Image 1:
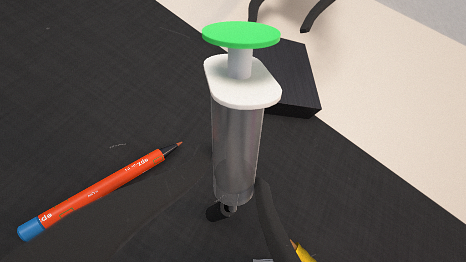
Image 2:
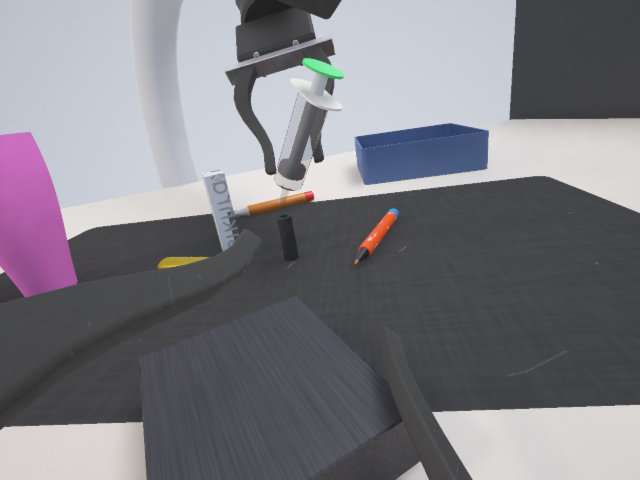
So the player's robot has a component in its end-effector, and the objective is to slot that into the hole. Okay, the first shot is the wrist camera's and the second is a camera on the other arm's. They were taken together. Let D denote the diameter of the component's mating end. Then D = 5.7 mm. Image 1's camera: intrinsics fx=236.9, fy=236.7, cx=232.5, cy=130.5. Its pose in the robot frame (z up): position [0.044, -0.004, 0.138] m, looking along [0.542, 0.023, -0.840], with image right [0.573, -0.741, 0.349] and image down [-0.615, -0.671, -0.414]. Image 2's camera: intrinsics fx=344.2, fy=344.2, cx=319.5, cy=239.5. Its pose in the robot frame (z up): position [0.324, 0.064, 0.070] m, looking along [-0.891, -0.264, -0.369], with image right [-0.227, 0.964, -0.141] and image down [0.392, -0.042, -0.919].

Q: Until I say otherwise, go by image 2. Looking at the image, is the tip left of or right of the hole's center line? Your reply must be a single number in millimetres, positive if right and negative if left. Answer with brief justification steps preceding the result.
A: Tip at [281, 202], hole at [283, 216]
Gap along the axis ≈ 9.9 mm
Pushed straight in, it lands at [284, 215]
Its miss has a component of 0.5 px right
Scale that way ≈ 1.33 px/mm
Offset = 0.5 / 1.33 = 0.4 mm
So: 0.4

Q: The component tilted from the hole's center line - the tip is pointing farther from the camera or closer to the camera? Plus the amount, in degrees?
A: 22° farther

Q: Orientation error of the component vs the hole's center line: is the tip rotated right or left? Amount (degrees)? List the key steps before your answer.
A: Tip at [281, 202]
50 mm back along its center line: [300, 142]
If it were straight, that would be at [268, 133]
The difference has a component of 29.1 px right
At about 1.47 px/mm, that's 29.1 / 1.47 = 19.8 mm
Its back end leans asin(19.8 / 50) = 23° that way, so its tip points left
So: 23° left

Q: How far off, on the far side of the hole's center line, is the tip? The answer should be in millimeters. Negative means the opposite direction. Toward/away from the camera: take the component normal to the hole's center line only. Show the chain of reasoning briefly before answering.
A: Image 2: tip at [281, 202], hole at [283, 216]
Image 1: tip at [232, 209], hole at [228, 207]
Let g be the gap along the axis, d the offset away from image 2's camera, and s the offset to the right in image 2
s ≈ 0.4 mm
In image 2 it looks 10.2 mm out along the axis: 0.96 g + 0.29 d = 10.2
In image 1 it looks 1.8 mm across the axis (down is positive): 0.77 d - 0.64 s = 1.8
Solving: g = 9.8 mm, d = 2.7 mm
So: 2.7
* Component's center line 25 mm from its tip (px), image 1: [234, 180]
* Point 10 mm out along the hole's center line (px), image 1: [234, 204]
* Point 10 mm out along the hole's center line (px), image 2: [281, 203]
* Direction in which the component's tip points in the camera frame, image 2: [-0.32, 0.74, 0.60]
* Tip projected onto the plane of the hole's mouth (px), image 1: [227, 211]
